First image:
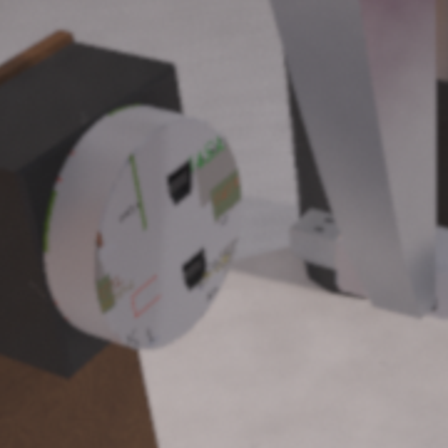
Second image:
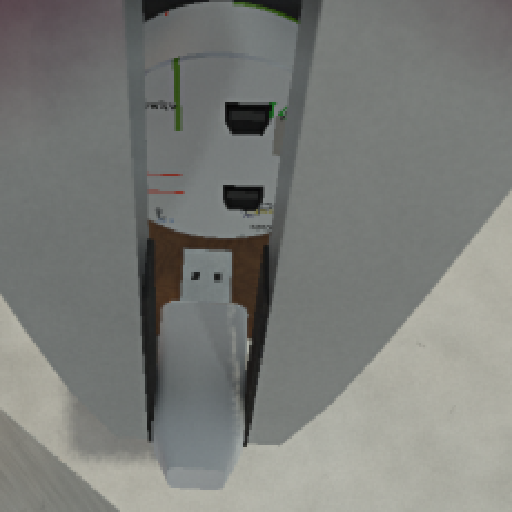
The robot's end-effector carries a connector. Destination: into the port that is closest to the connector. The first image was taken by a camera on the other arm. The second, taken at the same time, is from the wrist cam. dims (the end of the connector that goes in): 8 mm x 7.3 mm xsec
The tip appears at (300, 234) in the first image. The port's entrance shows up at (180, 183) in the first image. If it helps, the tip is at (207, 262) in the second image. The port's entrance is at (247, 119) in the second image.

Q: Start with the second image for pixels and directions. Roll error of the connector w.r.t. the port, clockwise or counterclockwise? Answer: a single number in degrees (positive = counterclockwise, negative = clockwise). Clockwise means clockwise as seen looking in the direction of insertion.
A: -2

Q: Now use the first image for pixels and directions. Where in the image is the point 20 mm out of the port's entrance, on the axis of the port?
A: (261, 205)

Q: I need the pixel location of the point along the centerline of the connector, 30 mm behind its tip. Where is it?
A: (438, 272)

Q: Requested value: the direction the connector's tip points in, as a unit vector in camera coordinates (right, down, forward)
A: [-0.86, -0.29, 0.43]

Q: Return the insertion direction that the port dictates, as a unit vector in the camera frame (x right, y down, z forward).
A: [-0.86, -0.29, 0.43]

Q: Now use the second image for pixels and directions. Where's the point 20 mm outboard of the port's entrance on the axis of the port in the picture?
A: (244, 203)

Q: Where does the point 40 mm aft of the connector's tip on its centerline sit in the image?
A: (195, 476)

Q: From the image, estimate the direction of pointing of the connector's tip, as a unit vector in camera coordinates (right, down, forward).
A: [0.05, -0.90, 0.43]

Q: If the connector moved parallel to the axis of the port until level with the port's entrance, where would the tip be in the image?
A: (215, 117)

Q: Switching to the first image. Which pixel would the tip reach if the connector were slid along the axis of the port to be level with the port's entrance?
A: (163, 196)
